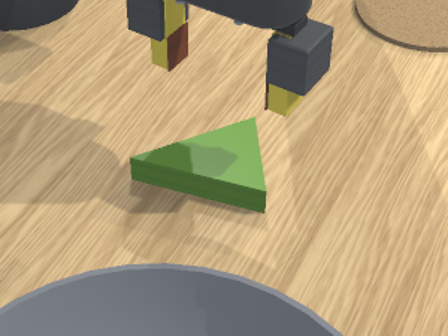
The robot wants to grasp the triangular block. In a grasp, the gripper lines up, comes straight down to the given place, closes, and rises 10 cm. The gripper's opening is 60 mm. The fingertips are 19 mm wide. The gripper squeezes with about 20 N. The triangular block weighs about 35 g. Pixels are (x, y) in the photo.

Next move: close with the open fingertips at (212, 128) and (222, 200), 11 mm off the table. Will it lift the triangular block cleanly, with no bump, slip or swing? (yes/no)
yes
